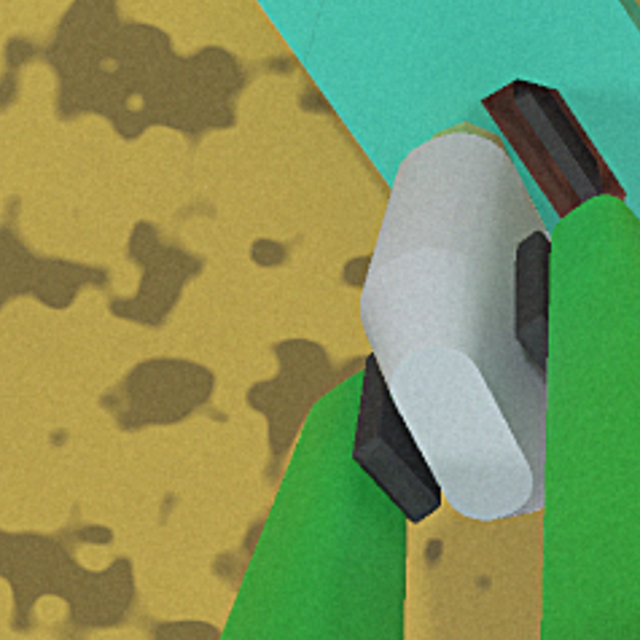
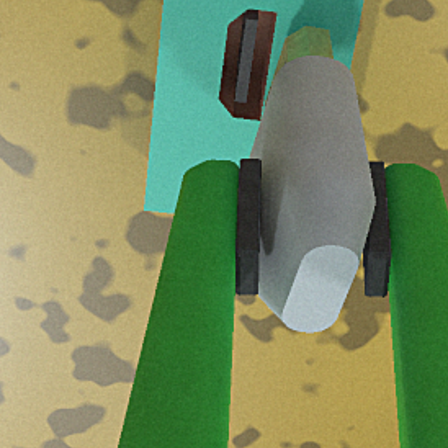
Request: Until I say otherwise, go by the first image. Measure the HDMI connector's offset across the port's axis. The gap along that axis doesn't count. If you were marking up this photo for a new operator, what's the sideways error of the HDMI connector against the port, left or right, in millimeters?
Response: Left, 5.0 mm

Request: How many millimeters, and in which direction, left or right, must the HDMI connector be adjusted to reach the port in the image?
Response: 5.0 mm, right

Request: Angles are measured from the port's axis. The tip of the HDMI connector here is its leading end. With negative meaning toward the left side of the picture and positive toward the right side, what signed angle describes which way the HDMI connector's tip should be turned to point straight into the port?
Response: -6°

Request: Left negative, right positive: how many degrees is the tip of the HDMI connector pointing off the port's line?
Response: 6°

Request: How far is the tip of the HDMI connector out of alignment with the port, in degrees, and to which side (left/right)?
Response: 6 degrees, right

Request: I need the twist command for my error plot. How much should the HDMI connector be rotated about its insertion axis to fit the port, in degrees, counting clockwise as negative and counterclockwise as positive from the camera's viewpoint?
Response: 6°

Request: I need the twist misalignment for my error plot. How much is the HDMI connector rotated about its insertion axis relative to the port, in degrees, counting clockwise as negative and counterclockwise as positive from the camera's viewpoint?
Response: -6°

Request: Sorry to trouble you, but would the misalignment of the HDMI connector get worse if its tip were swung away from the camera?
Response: Yes

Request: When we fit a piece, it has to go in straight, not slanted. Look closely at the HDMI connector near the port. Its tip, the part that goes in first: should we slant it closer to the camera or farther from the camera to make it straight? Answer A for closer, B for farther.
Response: A

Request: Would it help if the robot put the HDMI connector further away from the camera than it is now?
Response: No

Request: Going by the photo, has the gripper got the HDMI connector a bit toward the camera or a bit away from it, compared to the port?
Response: A bit away from the camera, 2.4 mm.

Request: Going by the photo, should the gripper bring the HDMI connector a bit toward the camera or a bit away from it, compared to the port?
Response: A bit toward the camera, 2.4 mm.
